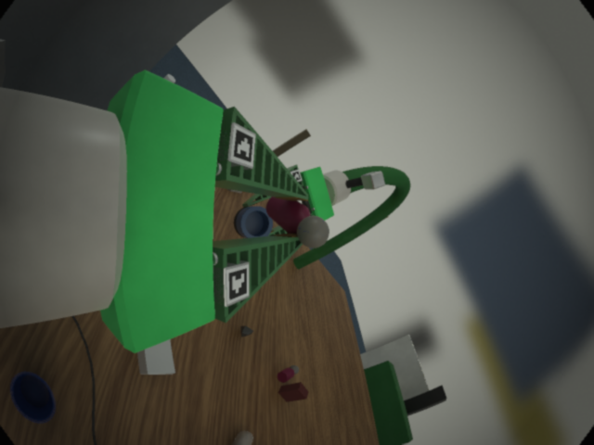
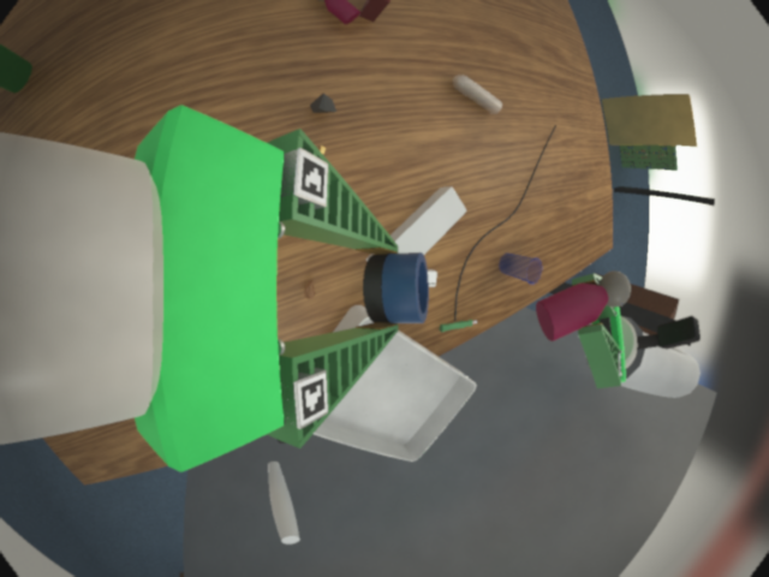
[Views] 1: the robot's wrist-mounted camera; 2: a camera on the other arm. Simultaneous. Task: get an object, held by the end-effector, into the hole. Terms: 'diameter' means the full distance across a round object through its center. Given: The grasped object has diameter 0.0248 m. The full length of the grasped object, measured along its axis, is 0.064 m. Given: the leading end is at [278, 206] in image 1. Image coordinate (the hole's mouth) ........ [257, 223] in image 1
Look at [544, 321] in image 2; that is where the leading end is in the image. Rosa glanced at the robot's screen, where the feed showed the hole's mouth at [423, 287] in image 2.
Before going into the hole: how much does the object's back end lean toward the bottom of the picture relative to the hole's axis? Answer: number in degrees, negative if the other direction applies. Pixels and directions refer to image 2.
-20

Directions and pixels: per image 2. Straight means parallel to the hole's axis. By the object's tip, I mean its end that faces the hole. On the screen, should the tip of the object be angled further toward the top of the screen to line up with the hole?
Yes

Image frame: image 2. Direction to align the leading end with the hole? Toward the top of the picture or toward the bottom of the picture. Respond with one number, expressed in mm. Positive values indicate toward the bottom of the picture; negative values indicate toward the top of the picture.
-20.7

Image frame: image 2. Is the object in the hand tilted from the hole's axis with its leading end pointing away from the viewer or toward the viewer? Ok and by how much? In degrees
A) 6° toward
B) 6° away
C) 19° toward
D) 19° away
A

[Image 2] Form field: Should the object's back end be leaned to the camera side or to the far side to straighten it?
The back end should be leaned 6° to the camera side.

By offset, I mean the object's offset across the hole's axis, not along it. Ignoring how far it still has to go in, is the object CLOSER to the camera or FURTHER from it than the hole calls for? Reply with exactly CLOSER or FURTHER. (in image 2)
FURTHER

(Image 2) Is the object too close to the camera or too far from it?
Too far
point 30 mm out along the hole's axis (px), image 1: [268, 224]
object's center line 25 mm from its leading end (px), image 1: [292, 216]
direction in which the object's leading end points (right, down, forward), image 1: [-0.51, -0.39, 0.77]
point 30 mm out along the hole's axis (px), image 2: [475, 286]
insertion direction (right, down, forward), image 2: [-0.95, 0.02, 0.31]
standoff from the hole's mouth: 71.1 mm
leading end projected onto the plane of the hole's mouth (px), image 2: [424, 323]
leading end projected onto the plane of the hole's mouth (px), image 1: [249, 207]

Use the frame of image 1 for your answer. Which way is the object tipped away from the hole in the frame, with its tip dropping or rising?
rising
